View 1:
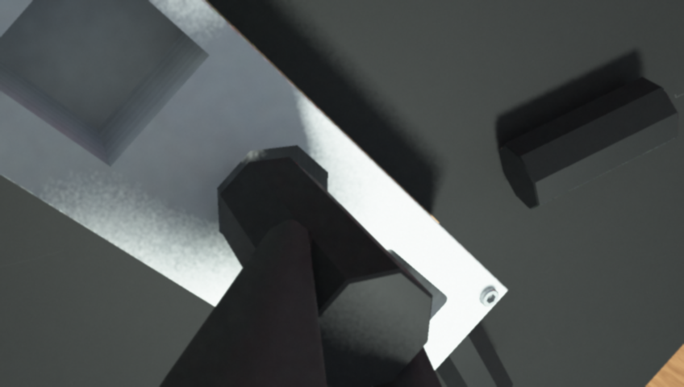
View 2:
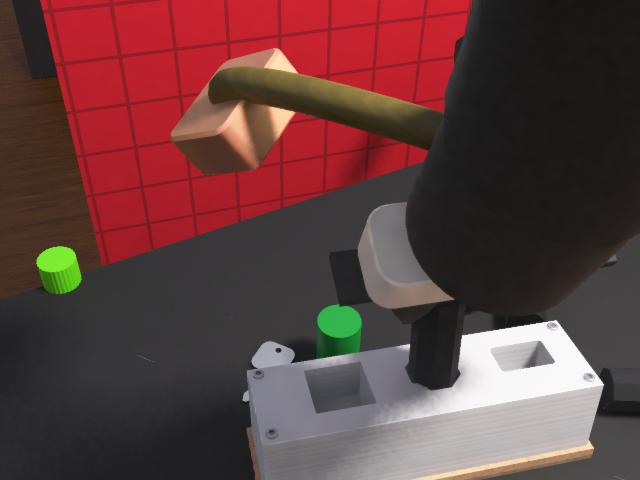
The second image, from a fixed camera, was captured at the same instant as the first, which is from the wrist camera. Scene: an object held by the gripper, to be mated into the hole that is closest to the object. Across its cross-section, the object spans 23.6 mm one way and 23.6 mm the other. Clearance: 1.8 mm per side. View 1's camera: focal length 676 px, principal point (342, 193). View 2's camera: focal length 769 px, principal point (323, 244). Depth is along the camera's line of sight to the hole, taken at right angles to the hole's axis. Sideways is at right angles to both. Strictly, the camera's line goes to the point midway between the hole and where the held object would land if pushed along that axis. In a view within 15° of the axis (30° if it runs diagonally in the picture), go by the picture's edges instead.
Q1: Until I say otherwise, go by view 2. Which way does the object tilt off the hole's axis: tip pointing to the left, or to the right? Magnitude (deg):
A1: 0°
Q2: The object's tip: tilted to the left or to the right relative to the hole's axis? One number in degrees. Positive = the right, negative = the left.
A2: 0
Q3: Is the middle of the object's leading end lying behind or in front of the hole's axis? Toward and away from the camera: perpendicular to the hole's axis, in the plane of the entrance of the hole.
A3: in front
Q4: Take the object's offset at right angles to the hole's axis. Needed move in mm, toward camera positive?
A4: -1.5 mm
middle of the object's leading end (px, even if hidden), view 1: (269, 205)
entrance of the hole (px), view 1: (274, 201)
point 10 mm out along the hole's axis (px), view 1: (289, 219)
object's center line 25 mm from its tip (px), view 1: (308, 254)
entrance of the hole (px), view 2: (432, 370)
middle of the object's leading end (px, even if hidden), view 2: (432, 372)
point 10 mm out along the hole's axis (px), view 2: (434, 356)
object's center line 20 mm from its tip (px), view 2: (435, 343)
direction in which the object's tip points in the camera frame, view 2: [0.01, 0.83, 0.56]
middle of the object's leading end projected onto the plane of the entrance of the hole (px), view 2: (432, 372)
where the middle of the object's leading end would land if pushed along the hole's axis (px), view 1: (268, 204)
